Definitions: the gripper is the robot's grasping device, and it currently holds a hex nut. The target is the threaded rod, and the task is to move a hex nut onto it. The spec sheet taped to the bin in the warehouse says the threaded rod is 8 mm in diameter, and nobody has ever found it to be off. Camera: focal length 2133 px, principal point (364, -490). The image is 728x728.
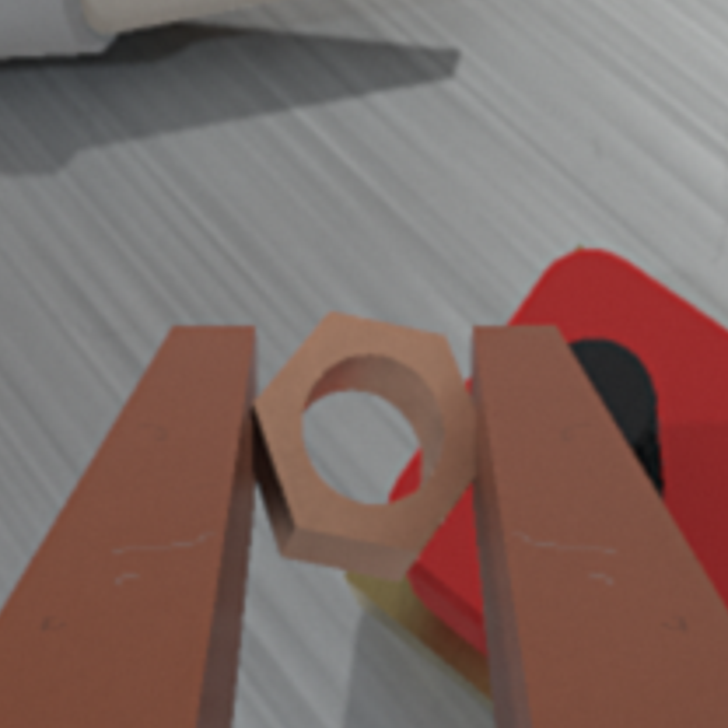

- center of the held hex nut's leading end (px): (354, 462)
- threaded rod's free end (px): (595, 396)
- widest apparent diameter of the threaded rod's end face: 123 px
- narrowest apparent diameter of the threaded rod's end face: 117 px
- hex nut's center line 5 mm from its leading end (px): (368, 437)
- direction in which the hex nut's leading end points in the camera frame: [-0.17, 0.64, 0.75]
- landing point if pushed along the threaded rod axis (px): (362, 479)
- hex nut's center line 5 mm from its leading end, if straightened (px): (343, 438)
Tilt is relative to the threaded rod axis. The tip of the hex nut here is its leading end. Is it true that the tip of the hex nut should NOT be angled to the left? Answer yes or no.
yes
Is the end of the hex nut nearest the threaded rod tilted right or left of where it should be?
left
